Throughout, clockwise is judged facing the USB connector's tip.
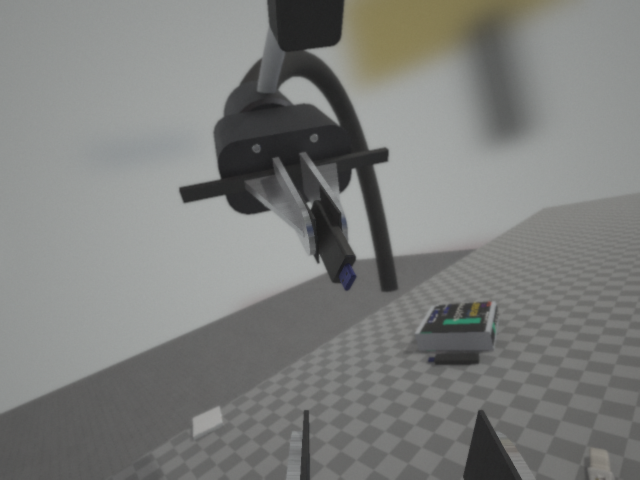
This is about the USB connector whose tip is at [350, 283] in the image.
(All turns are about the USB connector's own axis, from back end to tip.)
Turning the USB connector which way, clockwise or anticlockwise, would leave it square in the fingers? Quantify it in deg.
24° anticlockwise
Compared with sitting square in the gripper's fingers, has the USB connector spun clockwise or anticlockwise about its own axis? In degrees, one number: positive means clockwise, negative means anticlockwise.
+24
